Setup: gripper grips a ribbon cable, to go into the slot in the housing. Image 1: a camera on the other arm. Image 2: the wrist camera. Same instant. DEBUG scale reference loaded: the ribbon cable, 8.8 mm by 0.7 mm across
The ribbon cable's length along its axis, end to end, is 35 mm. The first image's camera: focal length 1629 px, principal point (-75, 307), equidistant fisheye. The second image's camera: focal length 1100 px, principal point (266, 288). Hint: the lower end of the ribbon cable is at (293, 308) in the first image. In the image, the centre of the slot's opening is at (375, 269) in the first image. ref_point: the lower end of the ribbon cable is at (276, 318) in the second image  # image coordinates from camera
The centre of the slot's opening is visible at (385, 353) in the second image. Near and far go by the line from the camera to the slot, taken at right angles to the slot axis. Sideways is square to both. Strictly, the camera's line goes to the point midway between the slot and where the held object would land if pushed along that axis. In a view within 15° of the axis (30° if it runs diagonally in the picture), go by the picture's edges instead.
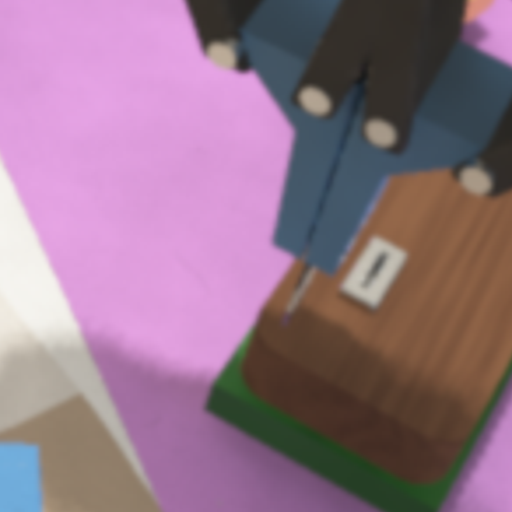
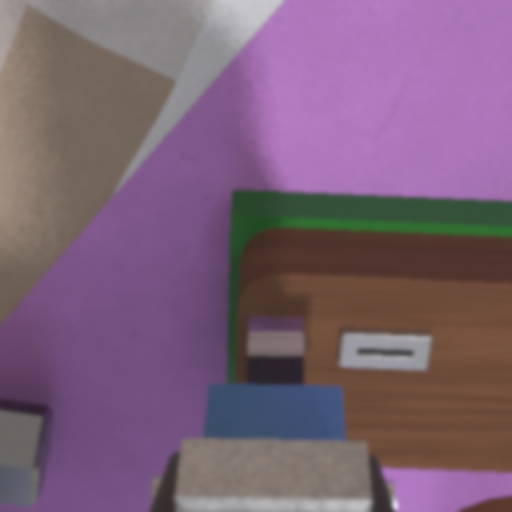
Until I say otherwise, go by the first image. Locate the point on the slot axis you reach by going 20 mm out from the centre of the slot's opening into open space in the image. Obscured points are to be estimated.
(404, 197)
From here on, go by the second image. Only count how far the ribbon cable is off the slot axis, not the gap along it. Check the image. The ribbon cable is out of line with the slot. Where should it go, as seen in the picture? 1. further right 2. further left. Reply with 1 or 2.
1
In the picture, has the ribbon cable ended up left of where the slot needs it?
Yes
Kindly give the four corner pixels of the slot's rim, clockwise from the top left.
(357, 349), (414, 351), (413, 358), (356, 355)
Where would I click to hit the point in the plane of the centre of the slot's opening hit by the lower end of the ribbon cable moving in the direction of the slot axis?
(276, 310)
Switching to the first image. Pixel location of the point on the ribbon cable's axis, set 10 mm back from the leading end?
(306, 273)
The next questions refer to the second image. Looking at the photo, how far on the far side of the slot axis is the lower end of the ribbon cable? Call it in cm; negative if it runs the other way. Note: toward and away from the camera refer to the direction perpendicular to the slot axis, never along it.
-1.03
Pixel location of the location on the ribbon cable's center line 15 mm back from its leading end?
(275, 377)
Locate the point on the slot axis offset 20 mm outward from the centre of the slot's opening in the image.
(394, 434)
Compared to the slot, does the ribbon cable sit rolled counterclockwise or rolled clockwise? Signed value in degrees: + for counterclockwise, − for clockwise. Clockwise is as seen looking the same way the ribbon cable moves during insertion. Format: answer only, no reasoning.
2
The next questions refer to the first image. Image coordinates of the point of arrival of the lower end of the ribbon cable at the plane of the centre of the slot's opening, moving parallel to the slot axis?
(290, 316)
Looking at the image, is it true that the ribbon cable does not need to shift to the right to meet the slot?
No
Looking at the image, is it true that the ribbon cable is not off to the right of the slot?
Yes
